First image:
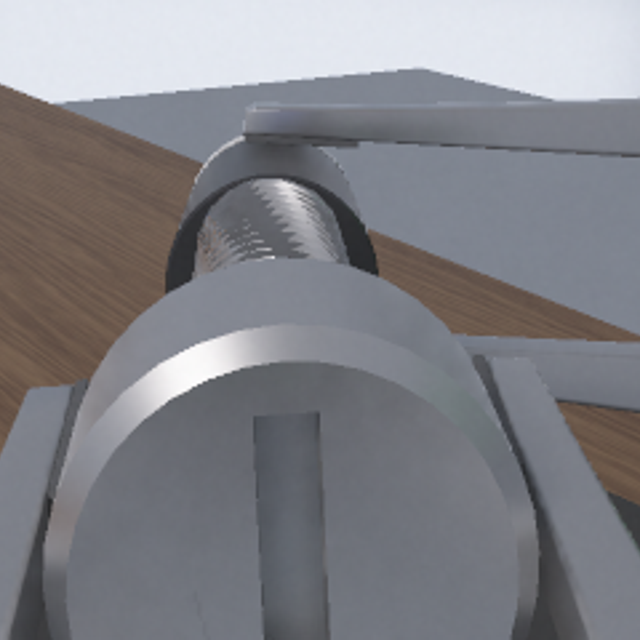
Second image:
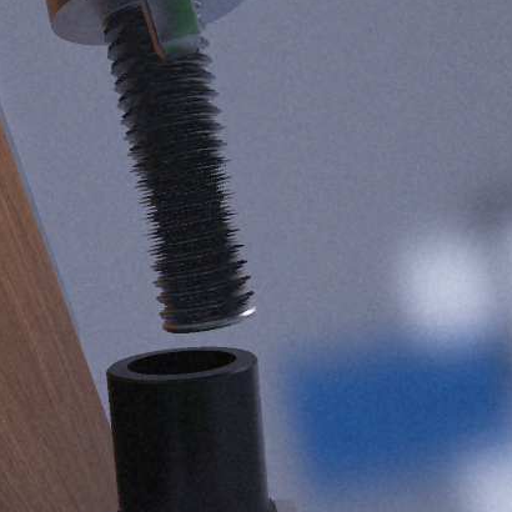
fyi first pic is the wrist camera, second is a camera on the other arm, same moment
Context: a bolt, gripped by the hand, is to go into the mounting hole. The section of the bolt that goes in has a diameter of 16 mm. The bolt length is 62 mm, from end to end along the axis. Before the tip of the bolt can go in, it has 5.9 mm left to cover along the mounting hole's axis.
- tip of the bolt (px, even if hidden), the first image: (269, 247)
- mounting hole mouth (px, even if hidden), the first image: (272, 283)
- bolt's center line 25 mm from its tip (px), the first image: (276, 339)
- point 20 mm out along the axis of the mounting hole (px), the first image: (272, 333)
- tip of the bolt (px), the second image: (210, 321)
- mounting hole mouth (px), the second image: (181, 361)
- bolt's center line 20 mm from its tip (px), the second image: (186, 197)
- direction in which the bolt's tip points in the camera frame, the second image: [0.19, 0.98, 0.09]
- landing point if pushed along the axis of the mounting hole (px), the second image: (213, 357)
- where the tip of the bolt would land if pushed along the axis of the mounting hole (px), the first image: (269, 236)
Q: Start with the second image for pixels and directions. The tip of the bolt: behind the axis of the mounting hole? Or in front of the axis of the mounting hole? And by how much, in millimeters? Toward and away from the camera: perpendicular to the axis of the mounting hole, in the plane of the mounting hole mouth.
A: 0.8 mm behind
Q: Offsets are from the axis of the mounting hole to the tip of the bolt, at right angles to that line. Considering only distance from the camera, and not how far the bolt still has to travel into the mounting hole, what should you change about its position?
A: Move it closer to the camera
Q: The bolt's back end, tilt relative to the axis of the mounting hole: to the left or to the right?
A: left
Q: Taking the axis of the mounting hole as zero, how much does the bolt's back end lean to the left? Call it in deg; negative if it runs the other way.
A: 6
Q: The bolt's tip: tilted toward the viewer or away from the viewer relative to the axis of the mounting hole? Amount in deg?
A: 2° away
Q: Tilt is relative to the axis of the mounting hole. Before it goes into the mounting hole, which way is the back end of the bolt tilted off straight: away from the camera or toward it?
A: The back end is tilted 2° toward the camera.
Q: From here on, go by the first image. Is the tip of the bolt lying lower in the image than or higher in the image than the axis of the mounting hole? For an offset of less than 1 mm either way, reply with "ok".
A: higher
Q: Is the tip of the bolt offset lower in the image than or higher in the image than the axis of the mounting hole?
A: higher
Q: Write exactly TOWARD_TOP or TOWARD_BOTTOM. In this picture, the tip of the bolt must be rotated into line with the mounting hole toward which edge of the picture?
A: TOWARD_BOTTOM
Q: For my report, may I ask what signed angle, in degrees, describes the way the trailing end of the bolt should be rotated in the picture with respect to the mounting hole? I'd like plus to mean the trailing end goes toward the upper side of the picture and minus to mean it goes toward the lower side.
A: +6°
